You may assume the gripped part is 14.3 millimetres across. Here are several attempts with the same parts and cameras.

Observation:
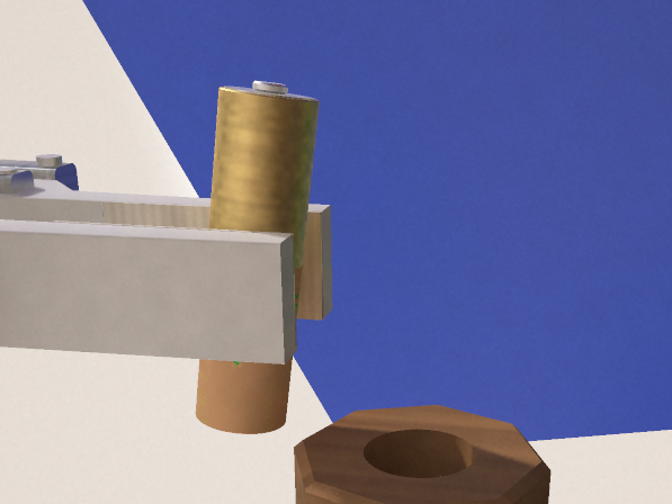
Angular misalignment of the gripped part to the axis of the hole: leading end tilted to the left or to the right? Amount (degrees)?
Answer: left, 7°
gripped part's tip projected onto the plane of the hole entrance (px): (241,429)

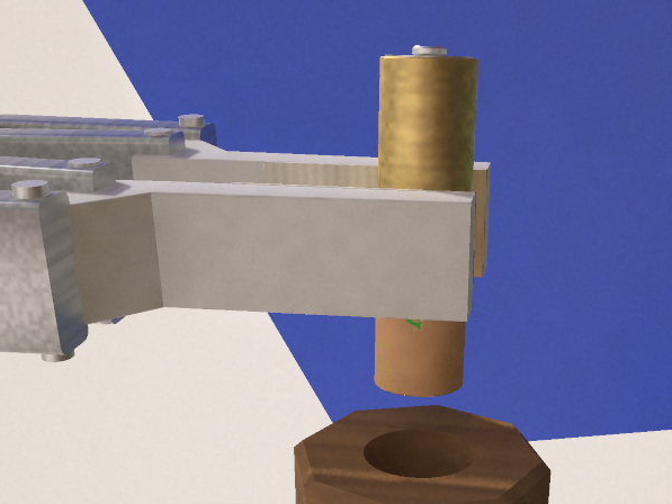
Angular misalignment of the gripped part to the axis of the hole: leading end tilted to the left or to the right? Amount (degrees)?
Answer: left, 1°
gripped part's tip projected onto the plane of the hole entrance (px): (417,419)

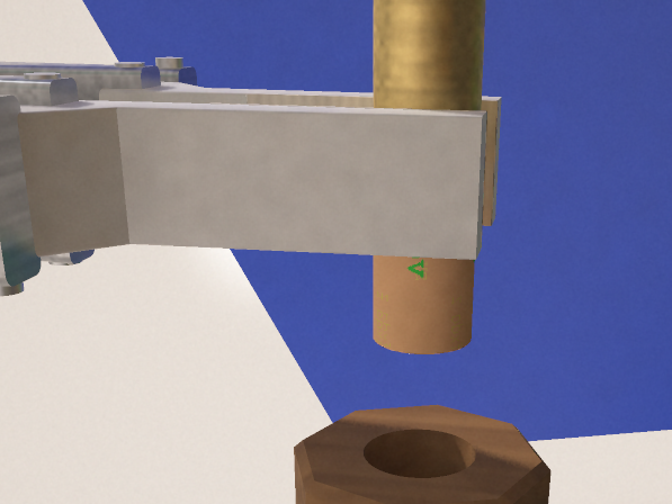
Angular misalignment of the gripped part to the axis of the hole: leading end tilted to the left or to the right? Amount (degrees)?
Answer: 0°
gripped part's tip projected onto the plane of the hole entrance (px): (419,452)

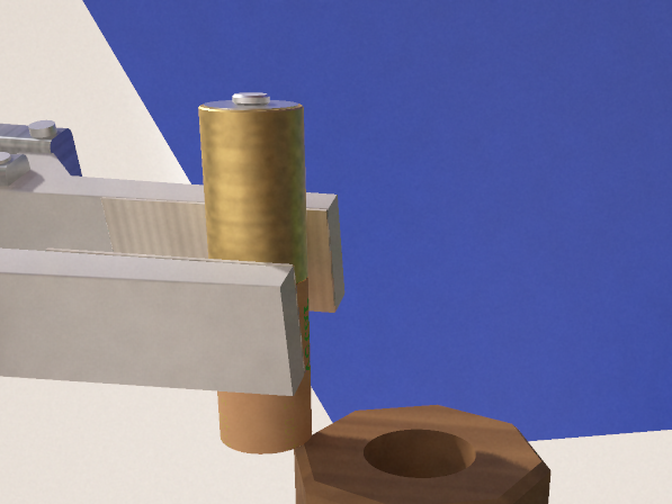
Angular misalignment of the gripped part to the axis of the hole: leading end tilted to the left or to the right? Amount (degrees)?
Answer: 0°
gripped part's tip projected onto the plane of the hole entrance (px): (266,438)

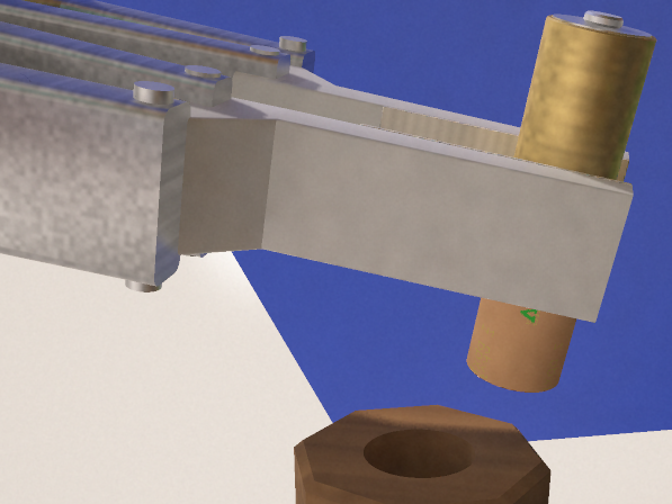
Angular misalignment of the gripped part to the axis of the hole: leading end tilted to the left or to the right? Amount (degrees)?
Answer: left, 10°
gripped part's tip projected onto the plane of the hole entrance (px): (507,442)

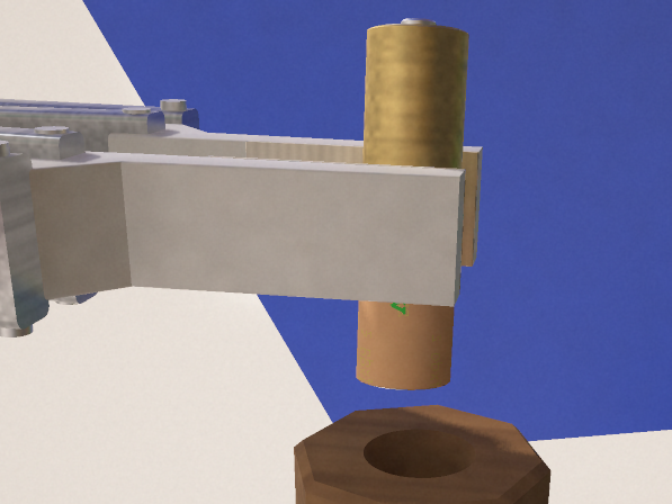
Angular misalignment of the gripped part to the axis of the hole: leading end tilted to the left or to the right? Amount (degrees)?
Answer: left, 2°
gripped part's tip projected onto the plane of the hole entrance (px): (402,442)

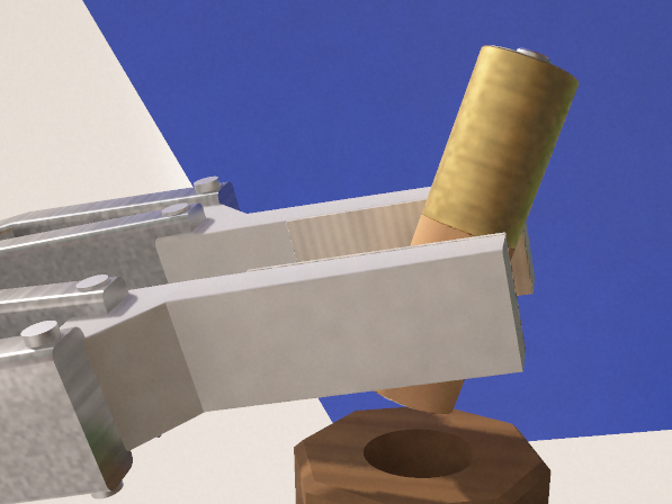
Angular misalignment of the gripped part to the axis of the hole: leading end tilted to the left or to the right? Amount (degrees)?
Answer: left, 19°
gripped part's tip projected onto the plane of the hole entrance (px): (405,452)

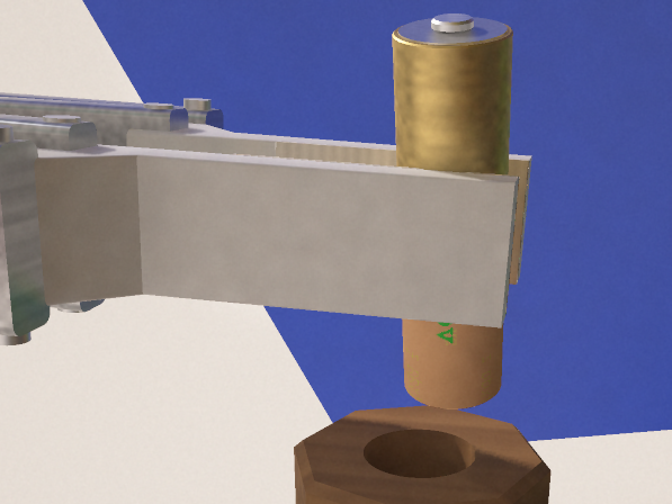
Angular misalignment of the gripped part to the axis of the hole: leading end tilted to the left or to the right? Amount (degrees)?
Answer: right, 2°
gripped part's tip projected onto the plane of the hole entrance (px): (450,454)
